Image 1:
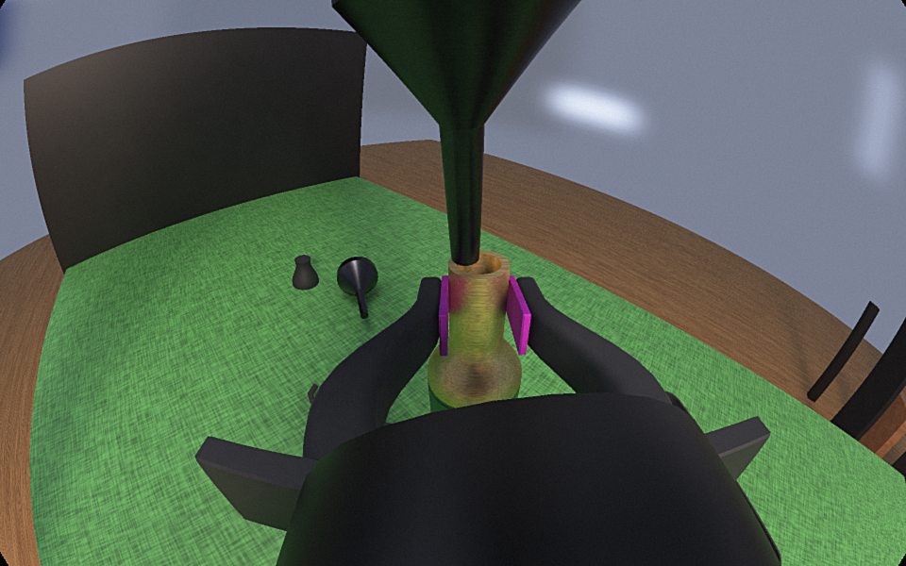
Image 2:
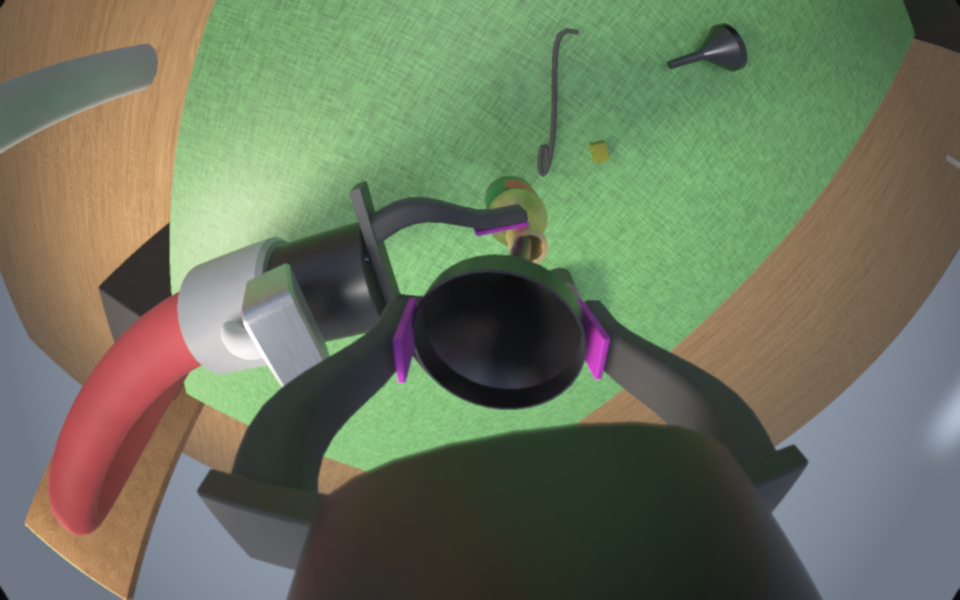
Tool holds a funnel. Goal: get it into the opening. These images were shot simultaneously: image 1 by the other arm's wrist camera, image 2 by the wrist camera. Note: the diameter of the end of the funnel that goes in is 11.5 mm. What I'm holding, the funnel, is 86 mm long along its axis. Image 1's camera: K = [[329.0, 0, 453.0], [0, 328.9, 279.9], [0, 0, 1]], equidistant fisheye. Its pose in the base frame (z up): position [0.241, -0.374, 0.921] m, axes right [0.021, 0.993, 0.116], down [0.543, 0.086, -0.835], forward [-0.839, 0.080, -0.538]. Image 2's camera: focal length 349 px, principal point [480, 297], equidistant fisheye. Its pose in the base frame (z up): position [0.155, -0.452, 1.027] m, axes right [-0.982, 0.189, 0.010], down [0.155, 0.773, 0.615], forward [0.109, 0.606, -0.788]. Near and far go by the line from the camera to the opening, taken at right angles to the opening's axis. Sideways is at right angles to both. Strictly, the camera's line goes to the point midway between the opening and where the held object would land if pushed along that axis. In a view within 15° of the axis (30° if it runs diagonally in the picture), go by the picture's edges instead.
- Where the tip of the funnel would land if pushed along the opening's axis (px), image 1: [465, 268]
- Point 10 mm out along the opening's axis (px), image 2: [532, 256]
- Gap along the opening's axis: 4.4 mm

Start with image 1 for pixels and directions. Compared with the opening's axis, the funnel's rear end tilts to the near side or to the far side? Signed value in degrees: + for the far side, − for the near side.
-13

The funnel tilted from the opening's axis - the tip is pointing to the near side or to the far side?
Far side

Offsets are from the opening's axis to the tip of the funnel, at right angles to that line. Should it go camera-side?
No.
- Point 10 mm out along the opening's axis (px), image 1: [479, 236]
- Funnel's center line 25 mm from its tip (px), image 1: [463, 187]
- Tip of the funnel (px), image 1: [465, 256]
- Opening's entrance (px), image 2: [529, 248]

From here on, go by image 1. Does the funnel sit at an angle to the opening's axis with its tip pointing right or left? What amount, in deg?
1° right

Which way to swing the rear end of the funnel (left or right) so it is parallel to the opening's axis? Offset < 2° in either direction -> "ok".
ok
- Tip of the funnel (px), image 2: [522, 244]
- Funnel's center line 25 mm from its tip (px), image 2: [517, 264]
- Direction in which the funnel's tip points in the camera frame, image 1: [0.04, 0.73, 0.69]
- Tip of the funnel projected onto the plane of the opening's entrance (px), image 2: [521, 241]
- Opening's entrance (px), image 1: [479, 263]
